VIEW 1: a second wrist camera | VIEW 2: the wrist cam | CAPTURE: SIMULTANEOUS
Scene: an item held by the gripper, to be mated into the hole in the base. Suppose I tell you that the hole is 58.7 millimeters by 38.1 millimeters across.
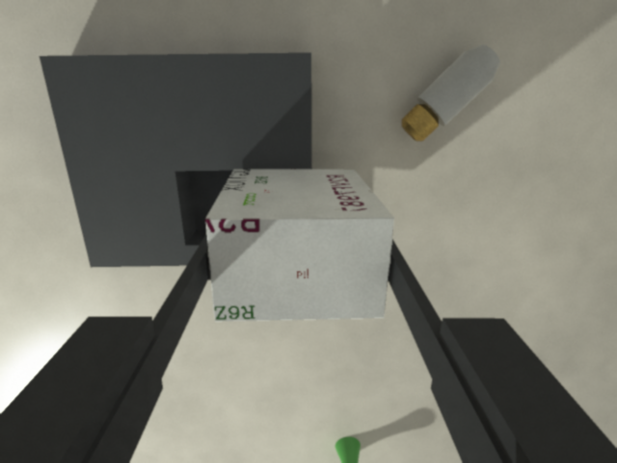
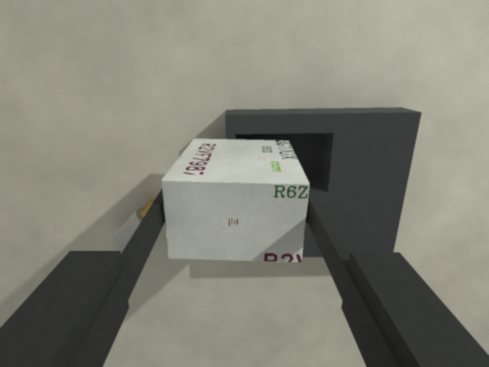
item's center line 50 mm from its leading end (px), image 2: (237, 202)
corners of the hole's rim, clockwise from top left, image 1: (174, 171), (299, 169), (301, 243), (185, 245)
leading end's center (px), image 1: (294, 205)
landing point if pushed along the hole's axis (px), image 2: (240, 167)
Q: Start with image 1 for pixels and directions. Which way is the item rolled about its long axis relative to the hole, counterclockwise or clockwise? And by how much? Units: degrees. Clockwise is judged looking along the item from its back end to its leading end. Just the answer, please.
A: clockwise, 1.5°
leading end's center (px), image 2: (240, 167)
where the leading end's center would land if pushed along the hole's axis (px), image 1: (294, 204)
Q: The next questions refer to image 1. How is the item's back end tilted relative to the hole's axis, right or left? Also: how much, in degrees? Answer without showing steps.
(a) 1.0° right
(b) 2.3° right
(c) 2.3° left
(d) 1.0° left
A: b
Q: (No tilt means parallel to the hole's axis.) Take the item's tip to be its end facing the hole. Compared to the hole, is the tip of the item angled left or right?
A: Left.
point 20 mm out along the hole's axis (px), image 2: (288, 174)
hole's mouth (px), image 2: (283, 164)
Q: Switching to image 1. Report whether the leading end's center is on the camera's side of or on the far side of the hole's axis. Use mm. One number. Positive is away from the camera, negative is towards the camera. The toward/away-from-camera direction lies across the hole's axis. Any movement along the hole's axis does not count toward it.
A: -9.2
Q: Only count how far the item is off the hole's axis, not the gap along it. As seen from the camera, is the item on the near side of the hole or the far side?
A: near
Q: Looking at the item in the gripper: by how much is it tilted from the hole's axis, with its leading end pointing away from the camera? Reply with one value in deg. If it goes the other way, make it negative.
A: 0.8
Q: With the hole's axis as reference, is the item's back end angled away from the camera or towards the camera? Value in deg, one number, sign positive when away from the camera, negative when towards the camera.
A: -0.8
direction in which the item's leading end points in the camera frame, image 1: [-0.06, -0.36, 0.93]
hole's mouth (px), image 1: (240, 208)
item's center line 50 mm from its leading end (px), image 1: (298, 246)
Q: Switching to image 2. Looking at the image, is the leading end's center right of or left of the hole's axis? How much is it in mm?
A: left, 26.1 mm
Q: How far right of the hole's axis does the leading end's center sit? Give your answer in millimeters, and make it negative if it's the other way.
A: -26.1
